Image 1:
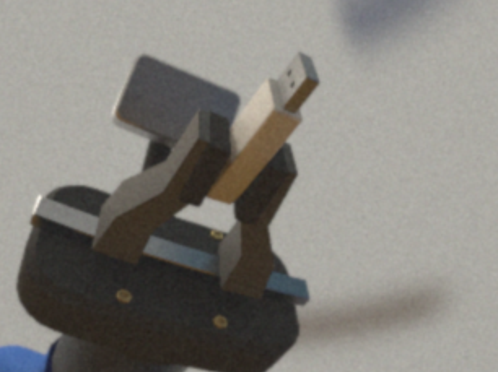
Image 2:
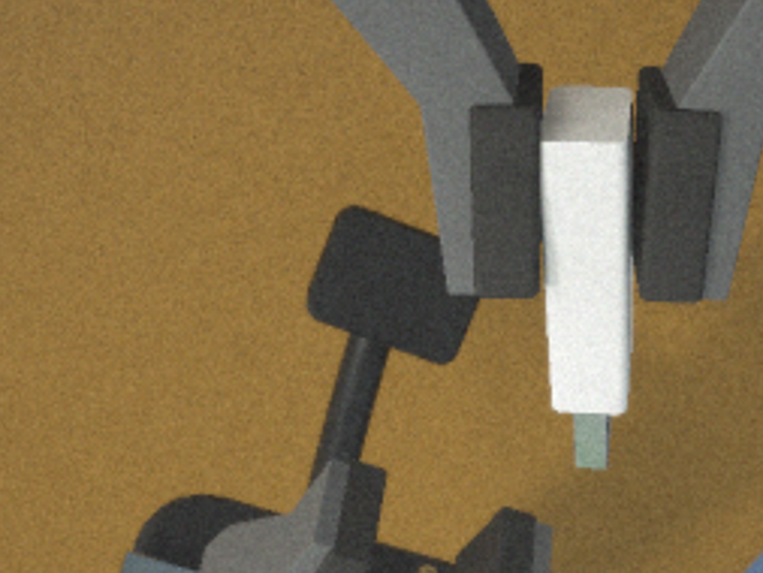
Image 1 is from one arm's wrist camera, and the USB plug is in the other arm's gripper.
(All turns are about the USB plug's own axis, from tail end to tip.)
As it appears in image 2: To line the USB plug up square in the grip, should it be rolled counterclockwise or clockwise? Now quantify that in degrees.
6 deg counterclockwise
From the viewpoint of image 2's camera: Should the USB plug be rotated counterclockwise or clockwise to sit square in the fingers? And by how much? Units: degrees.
6 deg counterclockwise
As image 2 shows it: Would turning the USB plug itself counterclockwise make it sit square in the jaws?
Yes
